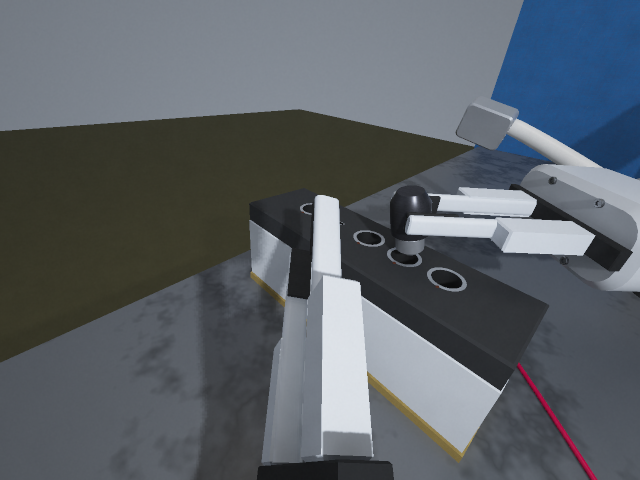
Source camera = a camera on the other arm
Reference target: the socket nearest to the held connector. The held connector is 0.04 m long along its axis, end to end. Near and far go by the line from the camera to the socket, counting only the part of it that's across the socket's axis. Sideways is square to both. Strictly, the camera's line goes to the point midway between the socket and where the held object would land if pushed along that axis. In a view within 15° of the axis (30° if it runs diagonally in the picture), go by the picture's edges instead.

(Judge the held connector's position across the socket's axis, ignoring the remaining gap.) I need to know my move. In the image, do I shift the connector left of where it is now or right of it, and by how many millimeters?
Left of it, 2 mm

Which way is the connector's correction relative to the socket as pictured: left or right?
Left

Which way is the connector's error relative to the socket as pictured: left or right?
Right

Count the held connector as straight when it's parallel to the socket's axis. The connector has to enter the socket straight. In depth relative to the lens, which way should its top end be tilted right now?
Away from the lens

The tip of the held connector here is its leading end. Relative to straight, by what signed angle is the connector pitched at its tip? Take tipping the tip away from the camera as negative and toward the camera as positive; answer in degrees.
-6°

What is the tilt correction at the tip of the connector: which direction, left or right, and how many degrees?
Left, 11°

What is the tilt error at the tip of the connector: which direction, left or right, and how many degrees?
Right, 11°
